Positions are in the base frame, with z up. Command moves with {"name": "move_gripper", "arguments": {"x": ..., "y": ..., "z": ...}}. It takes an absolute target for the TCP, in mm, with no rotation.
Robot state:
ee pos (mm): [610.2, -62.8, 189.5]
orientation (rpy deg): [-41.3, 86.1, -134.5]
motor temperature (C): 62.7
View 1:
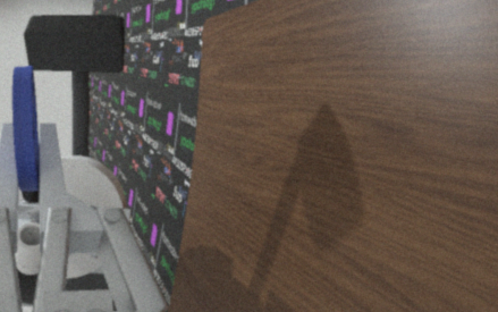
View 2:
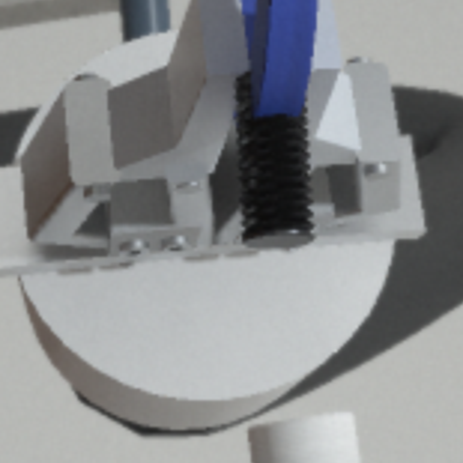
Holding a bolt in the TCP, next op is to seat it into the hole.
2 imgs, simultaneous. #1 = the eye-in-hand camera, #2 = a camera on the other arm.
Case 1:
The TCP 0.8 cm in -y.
{"name": "move_gripper", "arguments": {"x": 610.2, "y": -70.8, "z": 189.5}}
